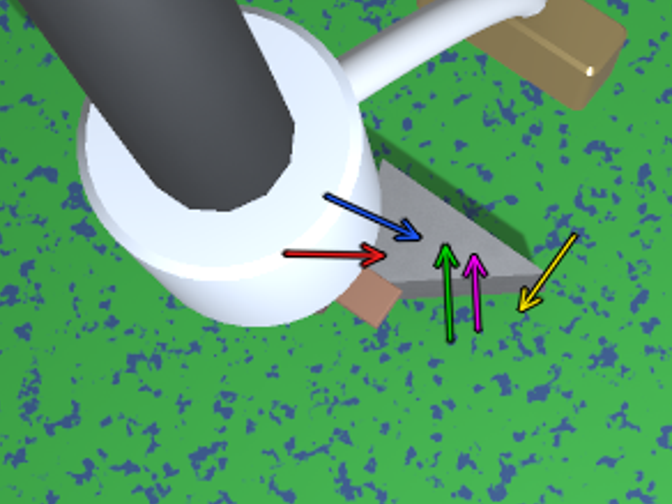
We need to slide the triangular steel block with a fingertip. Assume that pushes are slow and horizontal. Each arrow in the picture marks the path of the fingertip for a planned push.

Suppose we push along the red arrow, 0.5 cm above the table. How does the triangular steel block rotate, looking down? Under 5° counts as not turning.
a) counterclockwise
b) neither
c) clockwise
b
